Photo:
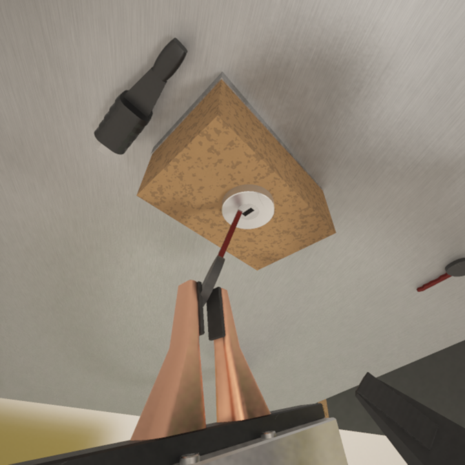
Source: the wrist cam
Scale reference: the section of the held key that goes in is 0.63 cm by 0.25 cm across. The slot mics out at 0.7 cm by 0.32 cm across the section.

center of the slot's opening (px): (248, 212)
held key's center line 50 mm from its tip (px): (204, 292)
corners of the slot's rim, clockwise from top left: (241, 213), (250, 207), (254, 210), (245, 216)
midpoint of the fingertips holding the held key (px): (203, 287)
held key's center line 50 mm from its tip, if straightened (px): (239, 297)
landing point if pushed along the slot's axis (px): (239, 208)

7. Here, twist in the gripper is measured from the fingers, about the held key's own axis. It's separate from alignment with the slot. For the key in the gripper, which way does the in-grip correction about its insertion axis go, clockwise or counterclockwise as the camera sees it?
clockwise

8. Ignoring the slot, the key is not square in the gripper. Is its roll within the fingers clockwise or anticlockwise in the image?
Anticlockwise

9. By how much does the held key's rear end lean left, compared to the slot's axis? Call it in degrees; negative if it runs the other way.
17.1

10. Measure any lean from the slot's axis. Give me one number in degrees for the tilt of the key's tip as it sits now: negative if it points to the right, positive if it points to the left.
-17.1°

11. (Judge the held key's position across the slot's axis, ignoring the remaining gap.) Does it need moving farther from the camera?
Yes.

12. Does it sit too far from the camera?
No.

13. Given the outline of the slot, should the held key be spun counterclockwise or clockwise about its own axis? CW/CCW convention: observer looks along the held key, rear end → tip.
clockwise
